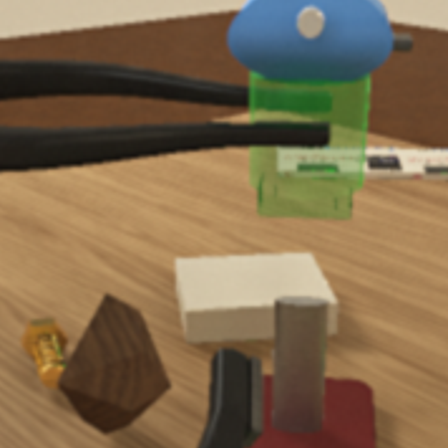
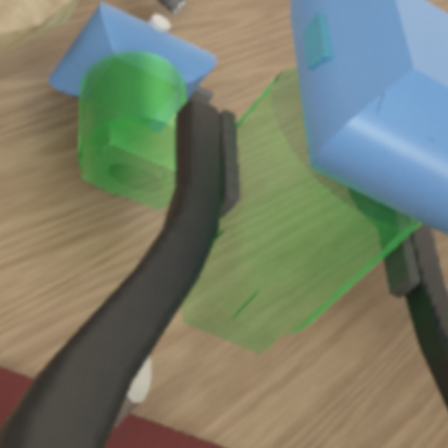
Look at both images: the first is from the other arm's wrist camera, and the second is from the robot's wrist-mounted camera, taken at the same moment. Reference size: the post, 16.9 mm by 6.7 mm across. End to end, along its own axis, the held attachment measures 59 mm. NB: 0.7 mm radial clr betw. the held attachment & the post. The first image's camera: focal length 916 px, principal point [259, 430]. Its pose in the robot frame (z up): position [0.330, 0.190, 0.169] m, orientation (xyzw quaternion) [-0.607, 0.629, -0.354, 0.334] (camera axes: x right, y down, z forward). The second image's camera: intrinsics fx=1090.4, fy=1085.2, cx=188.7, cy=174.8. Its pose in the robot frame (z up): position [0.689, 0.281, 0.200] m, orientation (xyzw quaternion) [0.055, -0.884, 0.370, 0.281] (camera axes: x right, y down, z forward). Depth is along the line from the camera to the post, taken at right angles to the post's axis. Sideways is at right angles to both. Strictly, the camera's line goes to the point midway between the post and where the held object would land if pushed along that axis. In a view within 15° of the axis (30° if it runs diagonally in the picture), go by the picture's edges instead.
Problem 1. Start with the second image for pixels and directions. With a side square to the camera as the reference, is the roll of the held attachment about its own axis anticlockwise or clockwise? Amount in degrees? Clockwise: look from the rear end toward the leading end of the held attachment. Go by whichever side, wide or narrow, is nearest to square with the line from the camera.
33 degrees anticlockwise
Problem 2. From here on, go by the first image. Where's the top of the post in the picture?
[301, 300]
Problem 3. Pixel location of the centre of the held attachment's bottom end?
[305, 209]
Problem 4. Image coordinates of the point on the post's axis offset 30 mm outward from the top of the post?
[305, 205]
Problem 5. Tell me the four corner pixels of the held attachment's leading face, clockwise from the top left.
[262, 199], [350, 202], [351, 220], [257, 217]
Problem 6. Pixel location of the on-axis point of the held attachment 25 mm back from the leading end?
[308, 121]
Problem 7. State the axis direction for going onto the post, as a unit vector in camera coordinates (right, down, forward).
[-0.01, 0.85, 0.53]
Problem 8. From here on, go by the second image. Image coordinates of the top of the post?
[136, 365]
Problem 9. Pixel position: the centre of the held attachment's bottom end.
[220, 280]
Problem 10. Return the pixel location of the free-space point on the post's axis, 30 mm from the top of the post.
[224, 276]
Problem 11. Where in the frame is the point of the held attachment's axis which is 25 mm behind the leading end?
[305, 193]
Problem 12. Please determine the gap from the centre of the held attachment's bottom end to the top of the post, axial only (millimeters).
28.7
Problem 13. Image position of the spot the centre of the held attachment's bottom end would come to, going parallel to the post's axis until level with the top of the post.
[136, 365]
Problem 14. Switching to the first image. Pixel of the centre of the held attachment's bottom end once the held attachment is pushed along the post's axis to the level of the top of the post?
[301, 300]
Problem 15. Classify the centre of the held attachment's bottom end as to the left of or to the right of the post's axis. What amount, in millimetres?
0.0 mm
